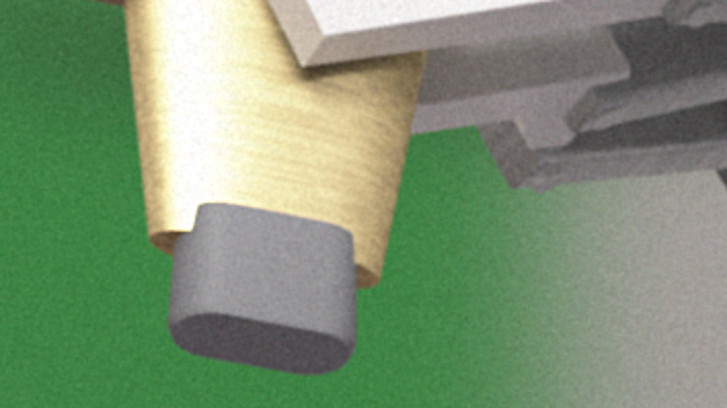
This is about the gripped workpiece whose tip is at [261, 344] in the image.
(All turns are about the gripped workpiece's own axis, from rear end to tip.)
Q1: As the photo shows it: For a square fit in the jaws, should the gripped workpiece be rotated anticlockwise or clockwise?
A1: clockwise
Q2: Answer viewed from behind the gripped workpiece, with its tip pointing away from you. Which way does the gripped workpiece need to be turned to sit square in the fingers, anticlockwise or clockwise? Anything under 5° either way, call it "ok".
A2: anticlockwise
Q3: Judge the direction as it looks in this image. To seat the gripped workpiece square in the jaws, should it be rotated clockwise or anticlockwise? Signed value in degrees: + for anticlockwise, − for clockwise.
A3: -6.5
